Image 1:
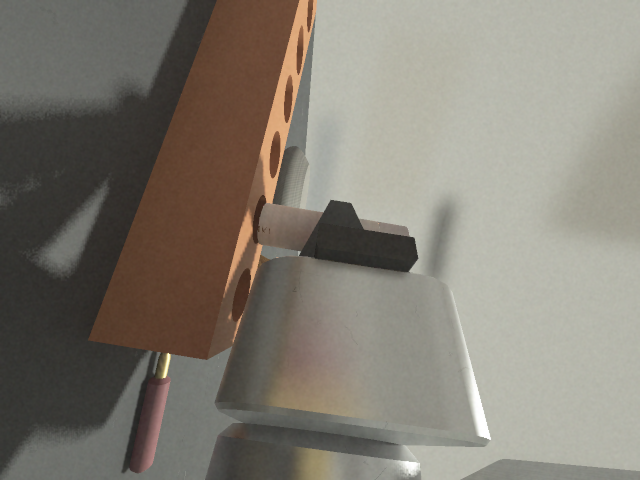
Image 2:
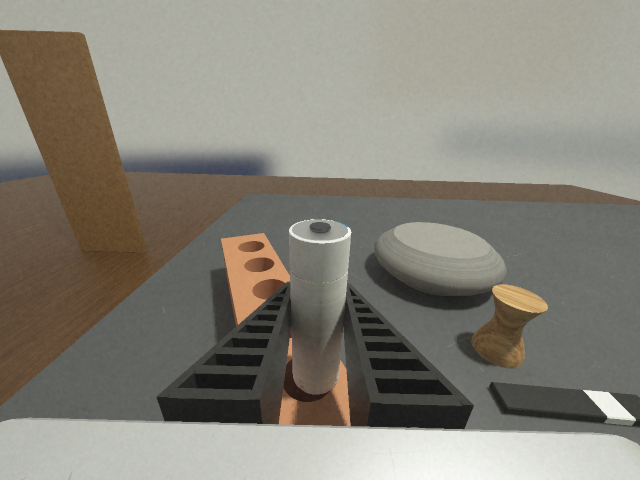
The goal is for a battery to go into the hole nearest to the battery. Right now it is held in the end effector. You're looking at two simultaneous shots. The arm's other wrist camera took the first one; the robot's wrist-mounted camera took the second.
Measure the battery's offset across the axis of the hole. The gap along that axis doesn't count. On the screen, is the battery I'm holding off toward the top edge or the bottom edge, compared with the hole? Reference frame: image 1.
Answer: bottom

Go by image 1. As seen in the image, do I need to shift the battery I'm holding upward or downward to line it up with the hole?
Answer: upward

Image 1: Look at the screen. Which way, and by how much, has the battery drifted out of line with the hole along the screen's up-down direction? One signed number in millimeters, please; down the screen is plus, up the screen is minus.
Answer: +2 mm

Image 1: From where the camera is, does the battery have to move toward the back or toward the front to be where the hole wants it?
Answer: front

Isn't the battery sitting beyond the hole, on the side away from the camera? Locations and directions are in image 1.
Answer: Yes

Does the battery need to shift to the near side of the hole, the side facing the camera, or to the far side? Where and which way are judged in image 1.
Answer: near
